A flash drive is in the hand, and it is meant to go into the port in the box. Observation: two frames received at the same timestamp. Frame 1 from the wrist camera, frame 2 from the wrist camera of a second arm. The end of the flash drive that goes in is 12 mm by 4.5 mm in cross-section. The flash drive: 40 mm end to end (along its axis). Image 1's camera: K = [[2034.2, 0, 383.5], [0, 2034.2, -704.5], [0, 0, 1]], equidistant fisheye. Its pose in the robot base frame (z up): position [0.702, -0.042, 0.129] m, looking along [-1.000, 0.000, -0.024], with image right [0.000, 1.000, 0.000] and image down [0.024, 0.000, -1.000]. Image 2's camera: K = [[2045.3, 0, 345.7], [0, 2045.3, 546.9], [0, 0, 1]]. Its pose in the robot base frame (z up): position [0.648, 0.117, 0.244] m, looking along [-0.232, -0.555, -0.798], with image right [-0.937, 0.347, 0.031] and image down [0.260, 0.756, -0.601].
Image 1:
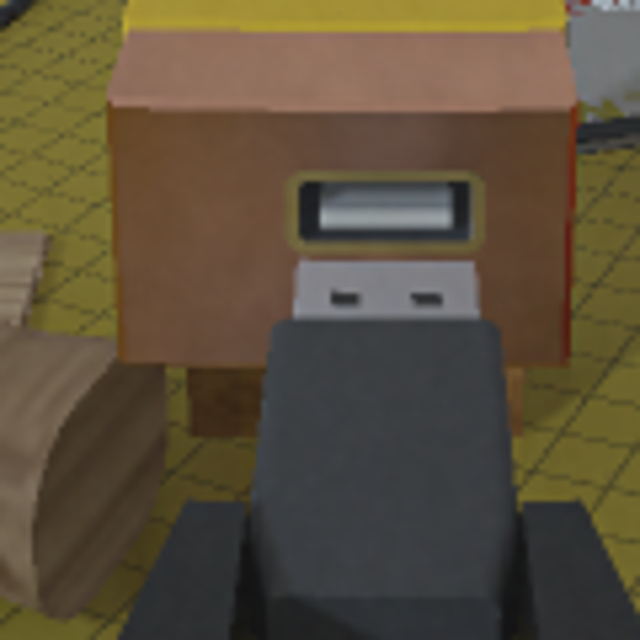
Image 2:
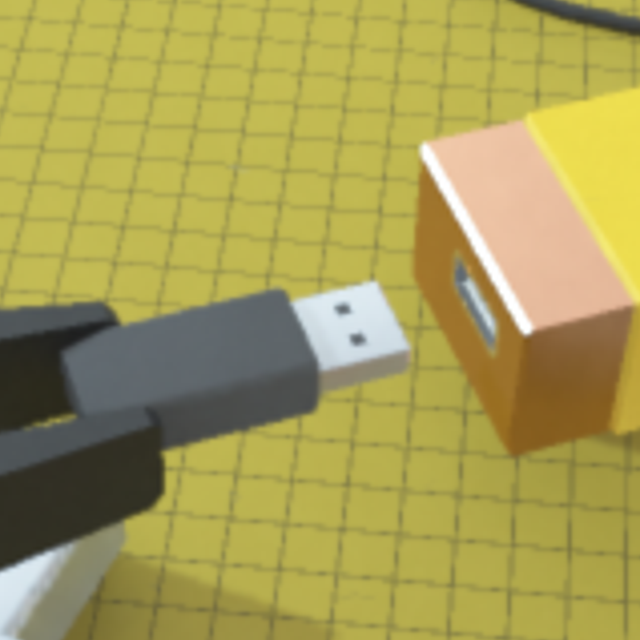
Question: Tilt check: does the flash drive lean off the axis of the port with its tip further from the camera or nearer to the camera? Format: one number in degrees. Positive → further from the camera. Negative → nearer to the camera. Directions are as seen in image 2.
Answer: 0

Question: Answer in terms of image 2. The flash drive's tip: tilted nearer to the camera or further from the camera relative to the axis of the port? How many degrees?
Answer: 0°

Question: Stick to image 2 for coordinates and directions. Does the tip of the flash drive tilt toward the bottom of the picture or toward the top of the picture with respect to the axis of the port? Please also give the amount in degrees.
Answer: 0°
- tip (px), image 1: x=386, y=286
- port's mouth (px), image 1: x=385, y=212
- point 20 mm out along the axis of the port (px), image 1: x=385, y=349
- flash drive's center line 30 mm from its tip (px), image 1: x=384, y=538
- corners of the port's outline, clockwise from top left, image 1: x=298, y=181, x=472, y=181, x=471, y=242, x=299, y=242
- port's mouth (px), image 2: x=475, y=303
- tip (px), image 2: x=393, y=326
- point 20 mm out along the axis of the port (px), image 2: x=324, y=341
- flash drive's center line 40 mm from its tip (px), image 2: x=79, y=403
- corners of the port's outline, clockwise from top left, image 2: x=457, y=254, x=496, y=324, x=493, y=353, x=454, y=283
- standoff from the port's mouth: 11.0 mm
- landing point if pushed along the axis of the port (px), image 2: x=475, y=305
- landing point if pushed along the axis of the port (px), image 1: x=386, y=215

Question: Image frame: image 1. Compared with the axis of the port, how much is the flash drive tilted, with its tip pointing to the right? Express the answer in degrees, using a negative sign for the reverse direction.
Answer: 0

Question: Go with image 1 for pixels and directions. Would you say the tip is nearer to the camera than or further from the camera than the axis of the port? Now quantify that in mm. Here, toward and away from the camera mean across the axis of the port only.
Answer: further, 0.3 mm
